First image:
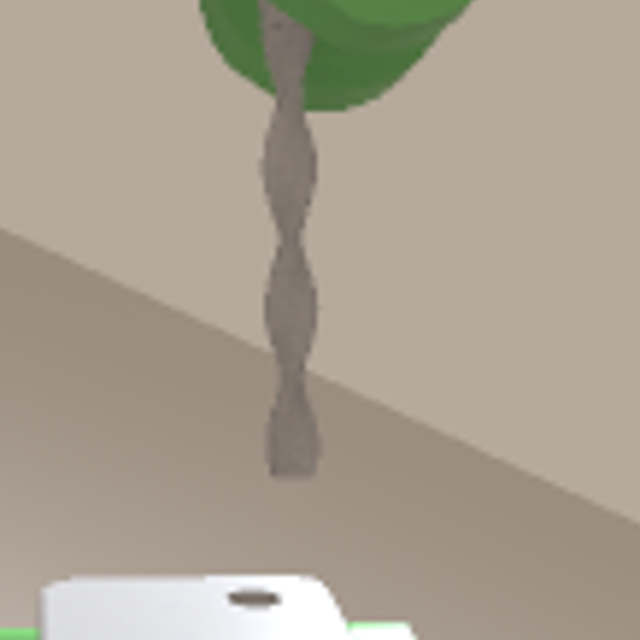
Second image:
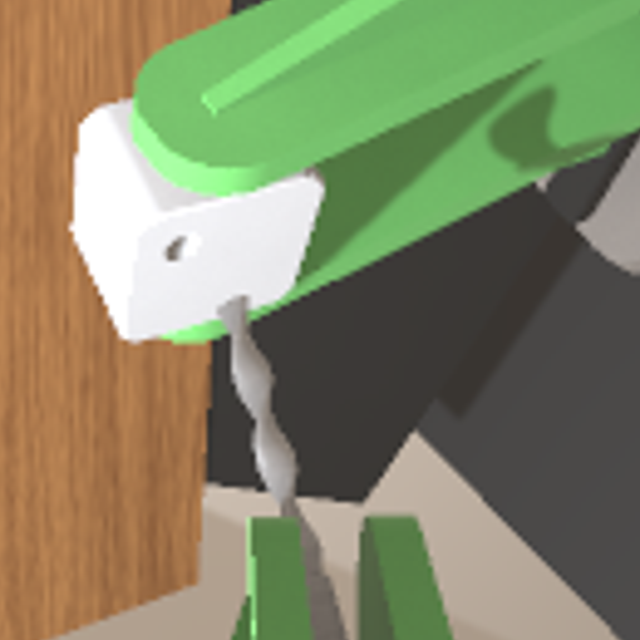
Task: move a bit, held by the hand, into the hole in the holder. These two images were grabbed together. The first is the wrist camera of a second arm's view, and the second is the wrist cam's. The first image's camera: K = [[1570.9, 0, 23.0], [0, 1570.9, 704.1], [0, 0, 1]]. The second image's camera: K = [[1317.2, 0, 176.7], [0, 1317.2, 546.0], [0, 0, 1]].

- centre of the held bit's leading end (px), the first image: (292, 477)
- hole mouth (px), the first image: (254, 598)
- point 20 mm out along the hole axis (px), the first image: (262, 368)
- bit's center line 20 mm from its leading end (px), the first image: (290, 228)
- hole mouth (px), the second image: (182, 247)
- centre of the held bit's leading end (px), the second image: (232, 303)
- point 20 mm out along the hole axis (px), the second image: (249, 380)
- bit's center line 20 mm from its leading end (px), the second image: (274, 454)
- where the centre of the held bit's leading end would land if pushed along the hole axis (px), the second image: (194, 230)
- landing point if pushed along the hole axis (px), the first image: (287, 603)

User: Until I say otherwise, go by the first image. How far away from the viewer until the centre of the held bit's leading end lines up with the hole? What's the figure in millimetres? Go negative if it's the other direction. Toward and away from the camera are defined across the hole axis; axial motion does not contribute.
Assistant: 1

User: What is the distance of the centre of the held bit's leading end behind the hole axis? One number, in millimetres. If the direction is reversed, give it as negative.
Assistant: -1

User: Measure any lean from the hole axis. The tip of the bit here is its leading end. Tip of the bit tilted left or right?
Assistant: Right

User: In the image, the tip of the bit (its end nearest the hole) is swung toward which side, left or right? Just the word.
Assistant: right

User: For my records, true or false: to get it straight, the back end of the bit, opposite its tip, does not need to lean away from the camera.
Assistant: True

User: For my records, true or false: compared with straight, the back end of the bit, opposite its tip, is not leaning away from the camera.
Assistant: False

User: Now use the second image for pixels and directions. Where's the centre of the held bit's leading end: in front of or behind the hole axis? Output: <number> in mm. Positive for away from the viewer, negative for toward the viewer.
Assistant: -2

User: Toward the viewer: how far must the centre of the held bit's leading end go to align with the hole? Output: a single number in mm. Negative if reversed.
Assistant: -2
